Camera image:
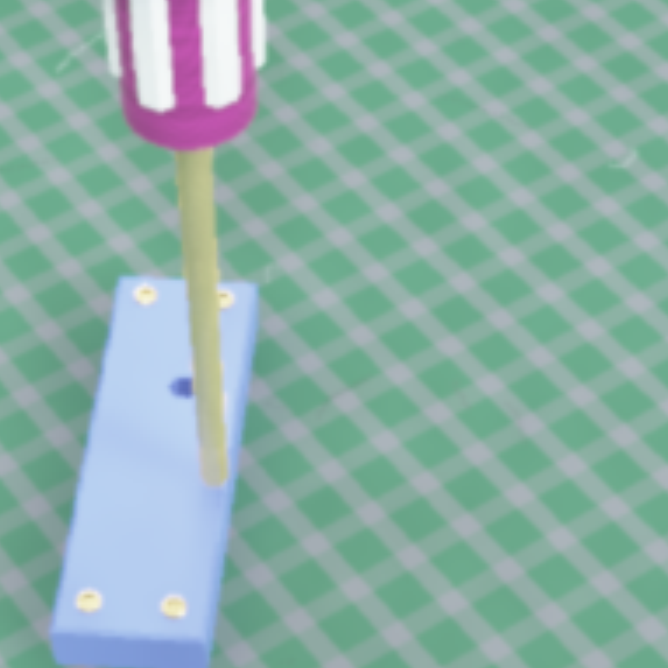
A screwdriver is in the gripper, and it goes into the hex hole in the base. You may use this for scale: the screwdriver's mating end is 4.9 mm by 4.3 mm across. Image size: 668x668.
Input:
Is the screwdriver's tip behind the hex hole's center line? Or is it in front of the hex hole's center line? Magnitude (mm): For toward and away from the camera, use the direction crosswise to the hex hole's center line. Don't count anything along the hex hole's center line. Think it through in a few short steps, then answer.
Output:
Leading end at (214, 478), hex hole at (184, 386)
Gap along the axis ≈ 1.8 mm
Pushed straight in, it lands at (215, 485)
Its miss has a component of 100.7 px toward the viewer
Scale that way ≈ 4.51 px/mm
Offset = 100.7 / 4.51 = 22.3 mm
Answer: 22.3 mm in front

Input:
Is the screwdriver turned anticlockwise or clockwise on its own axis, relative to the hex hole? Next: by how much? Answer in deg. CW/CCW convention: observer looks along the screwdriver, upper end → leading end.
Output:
Hard to tell from this view: probably between 26 degrees clockwise and 13 degrees anticlockwise. A closer look or another angle would help.

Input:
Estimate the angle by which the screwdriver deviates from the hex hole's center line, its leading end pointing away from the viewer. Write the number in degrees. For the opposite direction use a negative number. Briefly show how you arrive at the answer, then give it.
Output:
If it were straight, the screwdriver would be seen about 40° from end-on
It's seen about 40° from end-on
Its upper end leans 40 - 40 = 0°
Answer: 0

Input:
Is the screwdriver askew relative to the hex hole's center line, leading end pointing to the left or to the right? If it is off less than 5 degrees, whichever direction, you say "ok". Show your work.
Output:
Leading end at (214, 478)
50 mm back along its center line: (199, 254)
If it were straight, that would be at (199, 254)
The difference has a component of 0.0 px to the right
At about 6.95 px/mm, that's 0.0 / 6.95 = 0.0 mm
Its upper end leans asin(0.0 / 50) = 0° that way
Answer: ok
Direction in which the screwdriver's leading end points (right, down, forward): [0.04, 0.56, 0.83]
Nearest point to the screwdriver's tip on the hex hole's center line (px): (183, 379)
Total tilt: 0 degrees
